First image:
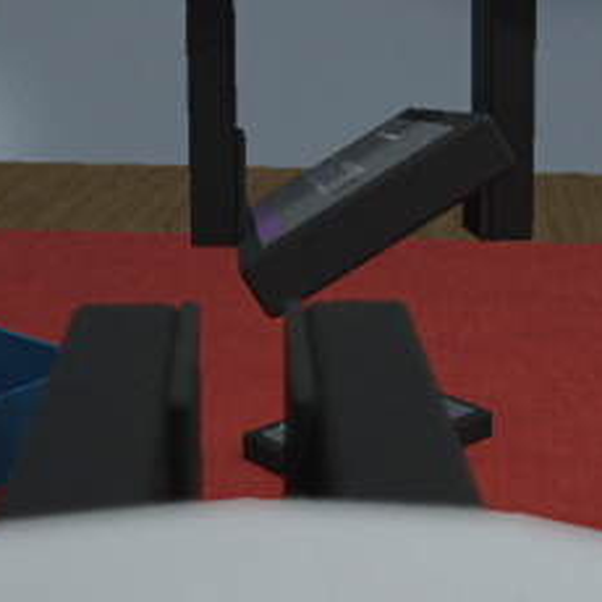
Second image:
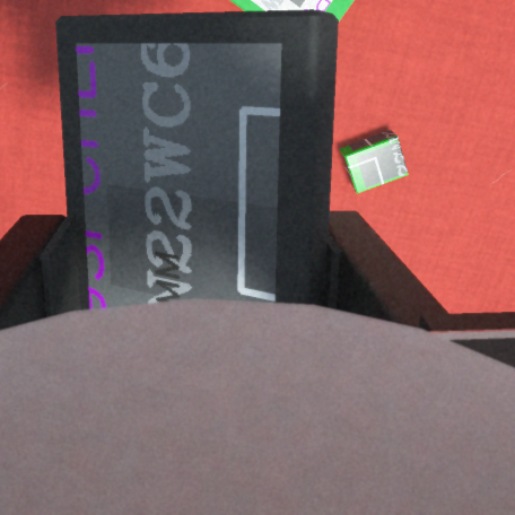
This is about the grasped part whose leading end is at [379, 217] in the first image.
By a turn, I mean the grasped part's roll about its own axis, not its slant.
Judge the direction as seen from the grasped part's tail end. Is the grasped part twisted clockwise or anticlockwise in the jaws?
Clockwise
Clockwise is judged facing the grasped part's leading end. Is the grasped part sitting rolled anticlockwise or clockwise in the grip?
Anticlockwise
